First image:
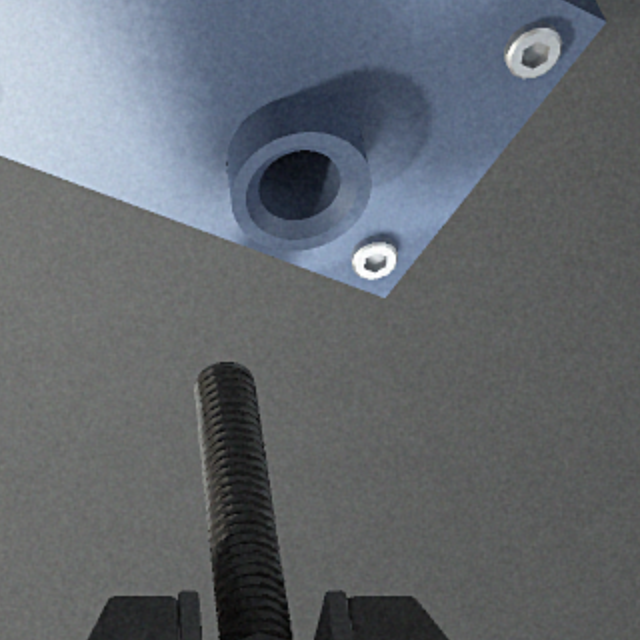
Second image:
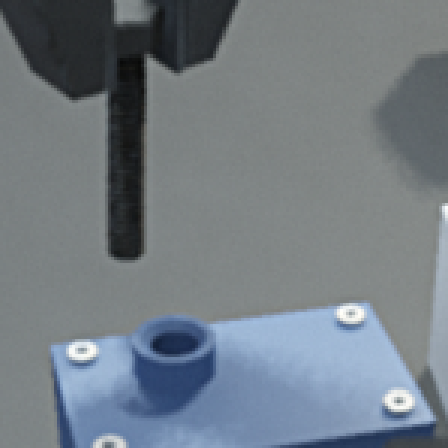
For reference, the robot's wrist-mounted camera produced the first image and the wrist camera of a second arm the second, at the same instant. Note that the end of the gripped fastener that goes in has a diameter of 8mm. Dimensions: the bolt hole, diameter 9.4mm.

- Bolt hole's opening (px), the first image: (300,194)
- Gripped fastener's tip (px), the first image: (224,383)
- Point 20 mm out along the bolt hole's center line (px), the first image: (321,310)
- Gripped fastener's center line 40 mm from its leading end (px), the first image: (253,623)
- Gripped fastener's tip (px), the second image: (126,251)
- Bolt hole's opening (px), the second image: (174,337)
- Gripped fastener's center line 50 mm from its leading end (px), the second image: (125,24)
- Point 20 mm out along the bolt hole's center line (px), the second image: (171,247)
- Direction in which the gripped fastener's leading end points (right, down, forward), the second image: [-0.09, 0.77, 0.63]
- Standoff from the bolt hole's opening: 3.9 mm
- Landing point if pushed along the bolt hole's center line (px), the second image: (127,268)
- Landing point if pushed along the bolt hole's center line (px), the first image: (222,363)

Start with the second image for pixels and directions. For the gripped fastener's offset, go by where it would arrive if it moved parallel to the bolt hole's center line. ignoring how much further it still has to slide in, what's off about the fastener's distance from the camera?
it's too far

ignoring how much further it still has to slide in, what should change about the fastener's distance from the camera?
make it closer

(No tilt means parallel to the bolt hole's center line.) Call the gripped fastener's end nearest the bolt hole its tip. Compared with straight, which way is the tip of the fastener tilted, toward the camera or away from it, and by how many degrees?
Away from the camera, 4°

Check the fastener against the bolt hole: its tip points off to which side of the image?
Left

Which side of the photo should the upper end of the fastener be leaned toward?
The left.
